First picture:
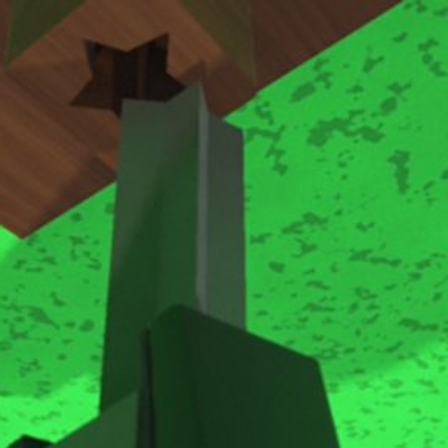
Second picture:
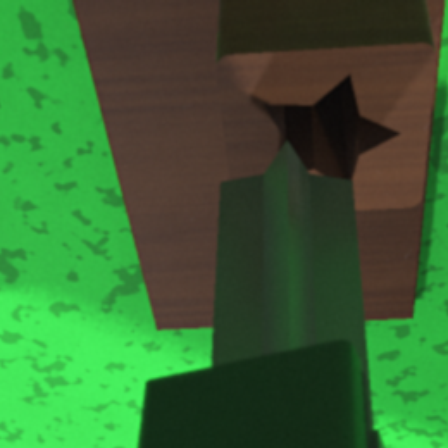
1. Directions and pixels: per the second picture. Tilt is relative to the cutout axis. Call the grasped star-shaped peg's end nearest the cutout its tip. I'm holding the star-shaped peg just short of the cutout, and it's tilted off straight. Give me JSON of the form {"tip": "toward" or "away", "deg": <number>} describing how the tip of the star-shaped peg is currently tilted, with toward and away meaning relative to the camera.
{"tip": "away", "deg": 3}
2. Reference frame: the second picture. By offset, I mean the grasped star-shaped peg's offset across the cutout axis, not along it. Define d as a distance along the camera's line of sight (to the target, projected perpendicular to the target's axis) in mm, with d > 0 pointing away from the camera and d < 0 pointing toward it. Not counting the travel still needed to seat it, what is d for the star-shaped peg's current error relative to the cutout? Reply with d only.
3
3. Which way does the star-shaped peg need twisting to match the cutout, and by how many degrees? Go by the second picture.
Clockwise, 15°
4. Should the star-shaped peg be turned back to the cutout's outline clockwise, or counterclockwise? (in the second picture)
clockwise
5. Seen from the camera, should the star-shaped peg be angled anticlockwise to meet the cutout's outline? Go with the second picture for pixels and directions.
No
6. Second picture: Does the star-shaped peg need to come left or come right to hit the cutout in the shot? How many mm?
Right, 5 mm
